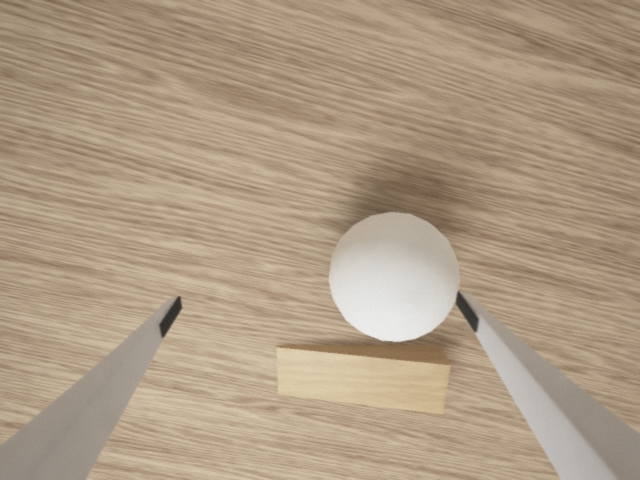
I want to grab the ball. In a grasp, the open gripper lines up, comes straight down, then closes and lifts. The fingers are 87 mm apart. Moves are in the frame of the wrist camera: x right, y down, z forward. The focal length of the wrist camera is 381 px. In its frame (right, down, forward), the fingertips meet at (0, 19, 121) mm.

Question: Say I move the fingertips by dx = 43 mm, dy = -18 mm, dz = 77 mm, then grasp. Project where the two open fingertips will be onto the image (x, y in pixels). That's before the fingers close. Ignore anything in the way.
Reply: (318, 243) and (486, 241)

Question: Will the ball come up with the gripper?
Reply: No
